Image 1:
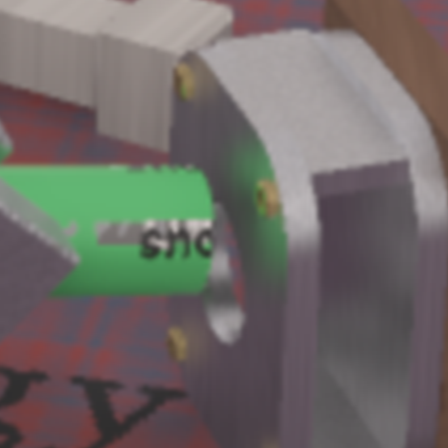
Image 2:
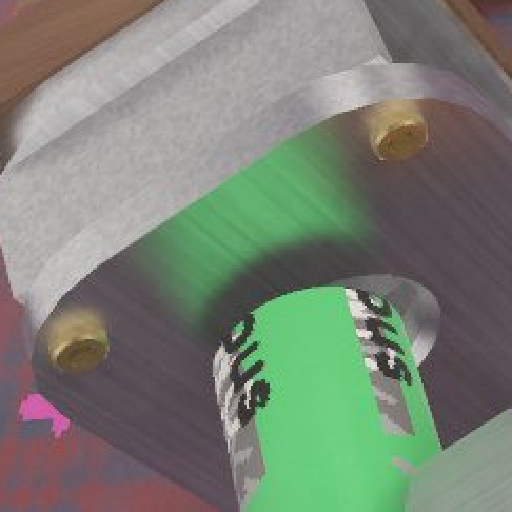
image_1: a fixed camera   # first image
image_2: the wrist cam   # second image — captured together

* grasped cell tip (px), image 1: [196, 229]
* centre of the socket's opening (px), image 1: [218, 269]
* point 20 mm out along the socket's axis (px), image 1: [46, 296]
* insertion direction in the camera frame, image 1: [0.95, -0.14, 0.28]
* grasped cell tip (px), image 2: [309, 351]
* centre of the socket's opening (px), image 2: [338, 350]
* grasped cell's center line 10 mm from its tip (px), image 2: [336, 459]
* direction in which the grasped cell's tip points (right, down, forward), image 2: [-0.30, -0.58, 0.76]
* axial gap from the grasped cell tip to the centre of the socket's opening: 3 mm
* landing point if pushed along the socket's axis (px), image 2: [299, 324]
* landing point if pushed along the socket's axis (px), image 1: [218, 225]
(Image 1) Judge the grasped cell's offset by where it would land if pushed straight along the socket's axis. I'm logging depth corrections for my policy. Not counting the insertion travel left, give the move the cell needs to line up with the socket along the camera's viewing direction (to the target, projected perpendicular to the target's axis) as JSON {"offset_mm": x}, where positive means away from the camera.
{"offset_mm": 3}
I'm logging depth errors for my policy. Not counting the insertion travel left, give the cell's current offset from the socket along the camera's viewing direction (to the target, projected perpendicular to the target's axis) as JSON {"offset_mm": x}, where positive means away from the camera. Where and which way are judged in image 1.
{"offset_mm": -3}
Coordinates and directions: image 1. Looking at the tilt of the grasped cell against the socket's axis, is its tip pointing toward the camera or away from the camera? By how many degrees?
1.2° away
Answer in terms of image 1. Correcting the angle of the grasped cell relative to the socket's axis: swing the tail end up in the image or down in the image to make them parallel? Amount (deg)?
7.4° down
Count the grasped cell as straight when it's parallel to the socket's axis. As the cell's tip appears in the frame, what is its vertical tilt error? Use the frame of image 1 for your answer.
Tip tilted down
